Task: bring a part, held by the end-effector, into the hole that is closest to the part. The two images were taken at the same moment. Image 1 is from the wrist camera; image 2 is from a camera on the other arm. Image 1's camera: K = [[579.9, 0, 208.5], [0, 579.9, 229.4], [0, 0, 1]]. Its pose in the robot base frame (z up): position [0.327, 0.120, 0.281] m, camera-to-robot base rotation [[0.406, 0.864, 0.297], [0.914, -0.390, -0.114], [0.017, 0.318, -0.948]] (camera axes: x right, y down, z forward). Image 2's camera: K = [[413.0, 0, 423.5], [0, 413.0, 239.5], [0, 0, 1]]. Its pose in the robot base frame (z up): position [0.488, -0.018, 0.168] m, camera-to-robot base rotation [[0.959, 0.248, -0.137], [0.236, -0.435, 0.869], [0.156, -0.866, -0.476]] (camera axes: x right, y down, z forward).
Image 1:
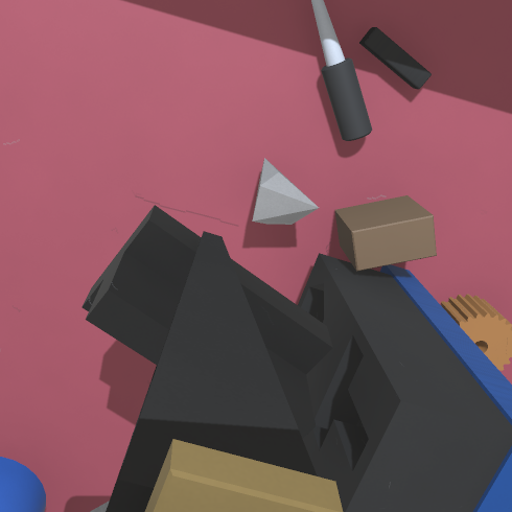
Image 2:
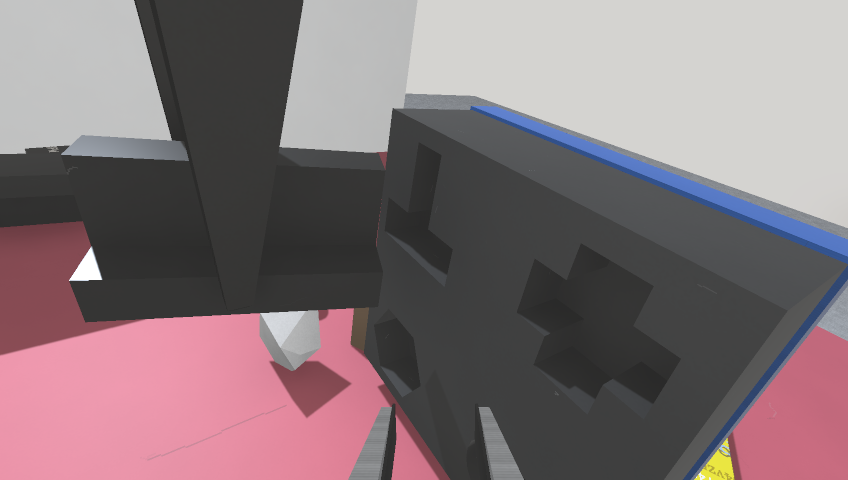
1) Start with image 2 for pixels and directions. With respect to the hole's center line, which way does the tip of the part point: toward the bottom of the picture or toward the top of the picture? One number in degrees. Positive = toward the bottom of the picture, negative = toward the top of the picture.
9
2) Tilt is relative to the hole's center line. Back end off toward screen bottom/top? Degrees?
Toward screen top, 9°
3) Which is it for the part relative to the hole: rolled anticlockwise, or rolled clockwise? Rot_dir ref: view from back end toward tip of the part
clockwise
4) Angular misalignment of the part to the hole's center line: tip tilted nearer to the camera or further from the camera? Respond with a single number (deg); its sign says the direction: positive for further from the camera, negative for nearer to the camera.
-17
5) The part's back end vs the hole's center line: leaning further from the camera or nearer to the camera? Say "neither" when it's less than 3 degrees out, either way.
further
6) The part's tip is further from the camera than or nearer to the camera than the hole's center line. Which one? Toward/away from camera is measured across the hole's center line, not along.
further
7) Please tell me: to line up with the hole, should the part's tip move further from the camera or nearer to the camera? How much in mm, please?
nearer, 1 mm
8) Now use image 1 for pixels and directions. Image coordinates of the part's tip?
[296, 396]
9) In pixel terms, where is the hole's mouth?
[344, 414]
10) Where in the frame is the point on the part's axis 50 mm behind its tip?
[182, 321]
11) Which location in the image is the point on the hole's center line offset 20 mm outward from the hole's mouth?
[291, 400]
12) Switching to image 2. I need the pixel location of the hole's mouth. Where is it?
[420, 206]
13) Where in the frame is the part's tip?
[374, 218]
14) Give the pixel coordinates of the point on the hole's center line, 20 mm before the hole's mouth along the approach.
[370, 212]
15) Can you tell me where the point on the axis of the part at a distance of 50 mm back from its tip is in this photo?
[209, 216]
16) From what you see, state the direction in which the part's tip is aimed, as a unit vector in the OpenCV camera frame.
[0.95, 0.00, 0.30]
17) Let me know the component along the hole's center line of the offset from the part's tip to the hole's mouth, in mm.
18 mm
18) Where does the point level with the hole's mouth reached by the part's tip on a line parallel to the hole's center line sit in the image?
[418, 212]
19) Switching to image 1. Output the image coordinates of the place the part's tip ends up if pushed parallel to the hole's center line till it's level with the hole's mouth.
[343, 409]
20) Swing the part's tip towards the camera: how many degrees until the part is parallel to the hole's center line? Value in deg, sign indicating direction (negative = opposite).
10
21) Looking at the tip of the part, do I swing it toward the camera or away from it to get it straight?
Toward
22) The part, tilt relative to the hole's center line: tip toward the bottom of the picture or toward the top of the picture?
down
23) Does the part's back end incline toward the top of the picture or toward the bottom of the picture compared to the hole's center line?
up
